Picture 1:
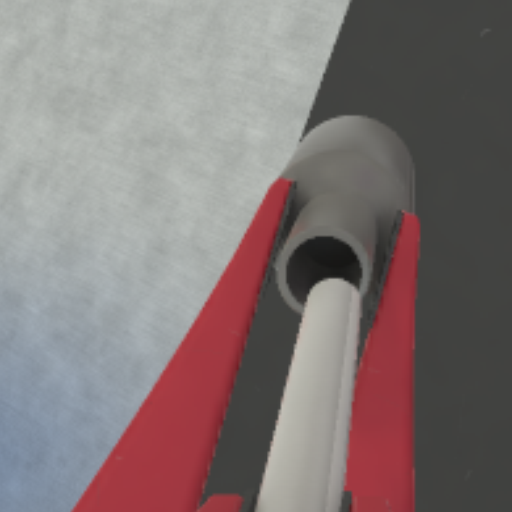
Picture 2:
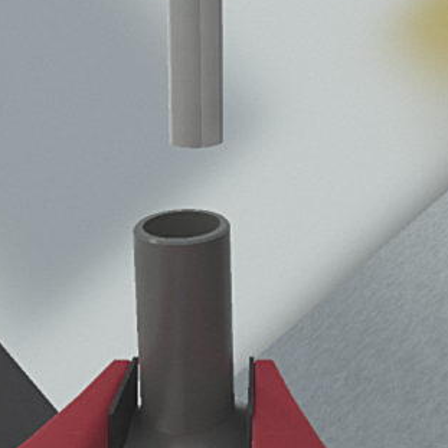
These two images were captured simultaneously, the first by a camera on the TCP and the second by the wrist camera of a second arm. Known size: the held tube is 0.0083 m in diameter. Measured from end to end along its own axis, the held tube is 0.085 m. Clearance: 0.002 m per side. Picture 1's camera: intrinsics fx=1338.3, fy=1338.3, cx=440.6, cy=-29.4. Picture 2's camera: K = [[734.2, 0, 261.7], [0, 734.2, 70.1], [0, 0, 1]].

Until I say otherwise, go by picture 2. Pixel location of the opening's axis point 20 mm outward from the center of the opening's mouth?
[177, 99]
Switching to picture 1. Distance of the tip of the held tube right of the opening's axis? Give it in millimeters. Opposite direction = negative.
+2.5
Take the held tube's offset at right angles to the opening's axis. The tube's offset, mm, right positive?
2.5 mm
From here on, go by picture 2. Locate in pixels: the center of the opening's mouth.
[181, 224]
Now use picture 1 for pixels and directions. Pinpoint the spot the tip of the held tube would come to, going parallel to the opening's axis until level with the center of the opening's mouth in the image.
[339, 283]
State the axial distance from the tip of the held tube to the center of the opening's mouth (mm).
13.6
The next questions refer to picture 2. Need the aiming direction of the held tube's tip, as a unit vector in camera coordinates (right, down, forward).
[0.00, 0.99, 0.16]
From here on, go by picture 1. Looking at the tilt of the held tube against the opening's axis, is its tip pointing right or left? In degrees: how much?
1 degree left
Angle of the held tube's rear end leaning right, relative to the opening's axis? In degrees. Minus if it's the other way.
+1
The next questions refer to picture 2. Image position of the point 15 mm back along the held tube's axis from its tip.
[195, 44]
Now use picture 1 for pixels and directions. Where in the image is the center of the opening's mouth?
[323, 273]
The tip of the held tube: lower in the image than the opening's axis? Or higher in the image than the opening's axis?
lower
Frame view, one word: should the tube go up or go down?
up
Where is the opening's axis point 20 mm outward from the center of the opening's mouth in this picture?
[314, 306]
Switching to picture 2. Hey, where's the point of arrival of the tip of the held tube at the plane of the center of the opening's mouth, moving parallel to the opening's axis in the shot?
[199, 225]
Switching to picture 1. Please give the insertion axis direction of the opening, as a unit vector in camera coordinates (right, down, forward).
[-0.02, -0.01, 1.00]
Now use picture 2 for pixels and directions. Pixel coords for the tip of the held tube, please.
[196, 141]
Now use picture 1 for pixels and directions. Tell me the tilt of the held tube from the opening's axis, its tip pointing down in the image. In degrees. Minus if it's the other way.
-1
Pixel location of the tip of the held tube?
[333, 305]
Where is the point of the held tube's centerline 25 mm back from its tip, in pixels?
[325, 358]
